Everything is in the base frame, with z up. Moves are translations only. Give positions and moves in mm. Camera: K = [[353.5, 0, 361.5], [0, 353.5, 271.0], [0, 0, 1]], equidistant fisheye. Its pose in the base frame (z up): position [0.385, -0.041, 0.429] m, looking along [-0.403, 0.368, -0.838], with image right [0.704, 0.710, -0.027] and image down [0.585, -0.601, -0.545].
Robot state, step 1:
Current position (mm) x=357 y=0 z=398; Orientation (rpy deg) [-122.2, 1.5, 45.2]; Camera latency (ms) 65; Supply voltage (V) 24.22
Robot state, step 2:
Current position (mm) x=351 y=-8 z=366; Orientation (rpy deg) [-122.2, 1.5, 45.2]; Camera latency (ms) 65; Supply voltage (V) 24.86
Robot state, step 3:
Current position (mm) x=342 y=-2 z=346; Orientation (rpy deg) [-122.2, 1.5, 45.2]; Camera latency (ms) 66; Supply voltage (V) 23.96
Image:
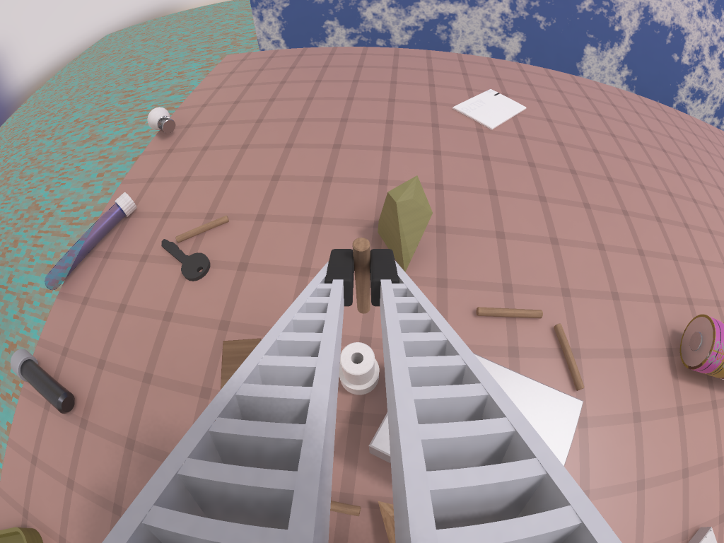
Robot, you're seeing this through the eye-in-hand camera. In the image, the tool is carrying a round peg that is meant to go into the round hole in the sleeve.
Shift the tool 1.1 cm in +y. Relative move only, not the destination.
x=0 y=11 z=0
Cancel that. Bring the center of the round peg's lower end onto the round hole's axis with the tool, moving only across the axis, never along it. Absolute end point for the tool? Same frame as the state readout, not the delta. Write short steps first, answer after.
Now at x=342 y=-2 z=346
Move by x=5 y=-9 z=0
x: 342 + 5 = 347
y: -2 - 9 = -11
z: 346 + 0 = 346
=> x=347 y=-11 z=346
